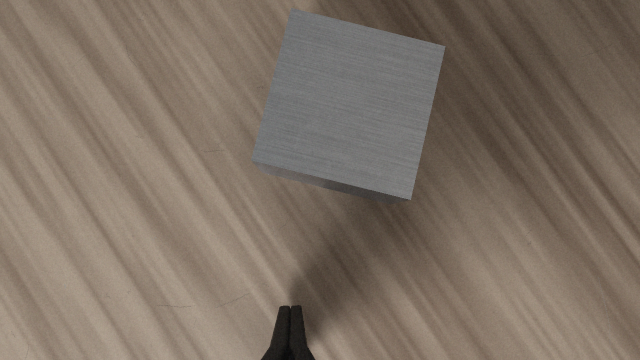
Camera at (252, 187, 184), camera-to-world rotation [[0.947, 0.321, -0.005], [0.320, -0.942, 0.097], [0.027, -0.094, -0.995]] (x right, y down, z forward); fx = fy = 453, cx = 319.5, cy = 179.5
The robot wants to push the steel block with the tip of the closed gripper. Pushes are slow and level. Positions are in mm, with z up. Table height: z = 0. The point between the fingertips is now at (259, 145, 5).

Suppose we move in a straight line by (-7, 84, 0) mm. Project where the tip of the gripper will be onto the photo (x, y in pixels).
(342, 124)

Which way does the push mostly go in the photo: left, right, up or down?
up

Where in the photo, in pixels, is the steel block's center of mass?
(345, 115)

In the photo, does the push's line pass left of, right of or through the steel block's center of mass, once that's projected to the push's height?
Through it

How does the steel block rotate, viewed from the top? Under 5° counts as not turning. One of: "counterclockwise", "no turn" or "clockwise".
no turn
